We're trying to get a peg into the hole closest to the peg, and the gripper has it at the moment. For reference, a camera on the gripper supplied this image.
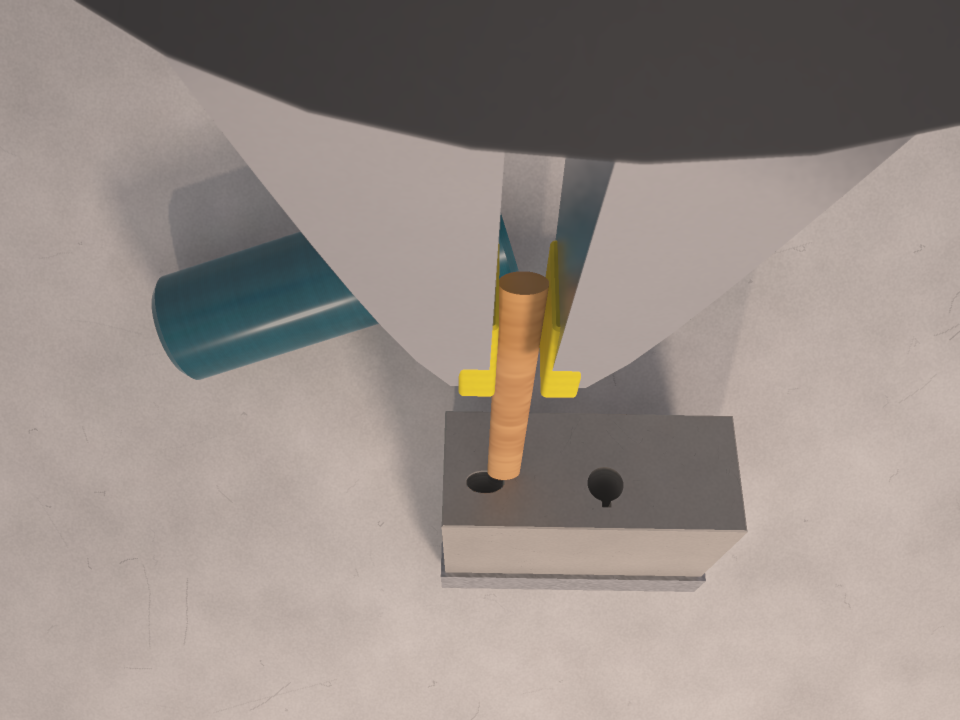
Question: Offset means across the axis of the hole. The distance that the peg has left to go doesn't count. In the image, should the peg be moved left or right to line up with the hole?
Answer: Left
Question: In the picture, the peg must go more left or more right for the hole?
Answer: More left
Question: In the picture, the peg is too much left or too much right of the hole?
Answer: Too much right
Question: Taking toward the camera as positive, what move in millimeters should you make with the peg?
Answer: 3 mm
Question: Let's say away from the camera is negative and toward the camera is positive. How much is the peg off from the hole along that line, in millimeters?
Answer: -3 mm
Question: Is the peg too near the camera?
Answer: No
